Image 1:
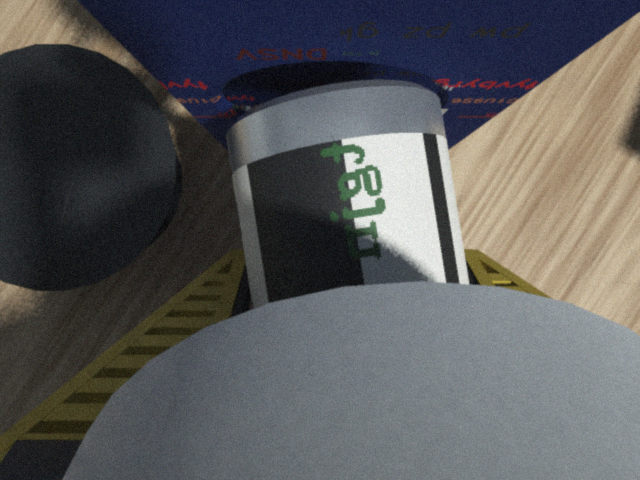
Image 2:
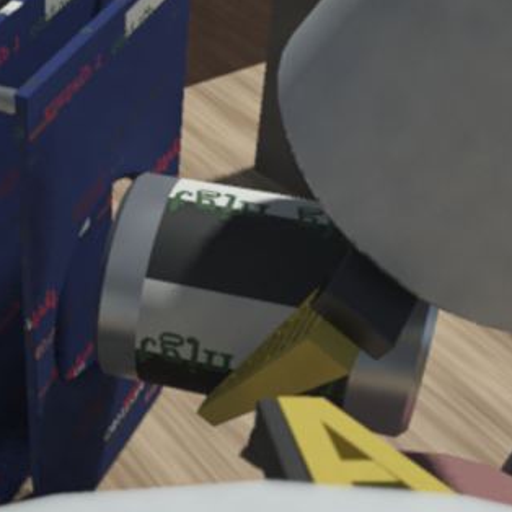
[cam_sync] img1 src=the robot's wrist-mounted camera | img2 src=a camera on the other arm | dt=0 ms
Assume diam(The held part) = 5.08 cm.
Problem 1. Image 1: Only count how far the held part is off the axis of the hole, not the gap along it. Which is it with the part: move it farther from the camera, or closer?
Move it farther from the camera, 4.3 mm.
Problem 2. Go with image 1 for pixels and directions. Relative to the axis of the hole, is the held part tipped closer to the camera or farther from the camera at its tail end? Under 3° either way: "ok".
ok
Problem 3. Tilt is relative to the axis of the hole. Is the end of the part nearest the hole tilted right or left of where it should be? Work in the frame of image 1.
left
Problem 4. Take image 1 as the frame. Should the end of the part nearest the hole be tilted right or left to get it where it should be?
right
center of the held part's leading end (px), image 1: (331, 117)
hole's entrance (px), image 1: (330, 106)
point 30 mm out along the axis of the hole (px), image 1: (330, 226)
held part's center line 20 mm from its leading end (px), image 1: (344, 198)
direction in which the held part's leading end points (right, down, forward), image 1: [-0.16, -0.99, 0.00]
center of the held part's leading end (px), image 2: (120, 272)
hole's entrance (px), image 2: (106, 282)
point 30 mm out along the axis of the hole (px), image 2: (217, 316)
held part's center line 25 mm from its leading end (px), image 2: (219, 292)
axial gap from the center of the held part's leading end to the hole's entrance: 3.8 mm
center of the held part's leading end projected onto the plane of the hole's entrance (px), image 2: (106, 268)
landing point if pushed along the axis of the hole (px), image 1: (331, 101)
